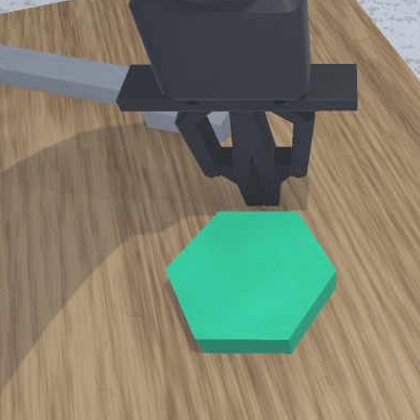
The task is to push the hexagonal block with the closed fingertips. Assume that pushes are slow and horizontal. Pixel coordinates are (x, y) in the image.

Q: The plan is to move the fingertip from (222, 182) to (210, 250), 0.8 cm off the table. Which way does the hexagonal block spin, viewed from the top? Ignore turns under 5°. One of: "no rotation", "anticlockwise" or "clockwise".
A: anticlockwise
